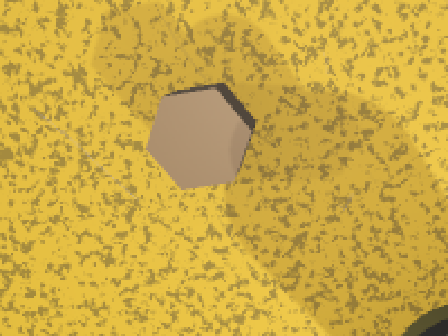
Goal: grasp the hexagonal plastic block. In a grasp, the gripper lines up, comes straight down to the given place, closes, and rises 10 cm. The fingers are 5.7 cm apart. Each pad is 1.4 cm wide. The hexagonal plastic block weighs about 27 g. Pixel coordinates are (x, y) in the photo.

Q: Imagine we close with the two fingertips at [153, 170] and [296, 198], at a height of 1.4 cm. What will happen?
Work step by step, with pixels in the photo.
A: Way in: clear.
The fingers overlap it by 1.5 cm from their tips.
They meet a corner or a slope.
That's too steep for friction to hold.
Answer: It slips out as the fingers close.
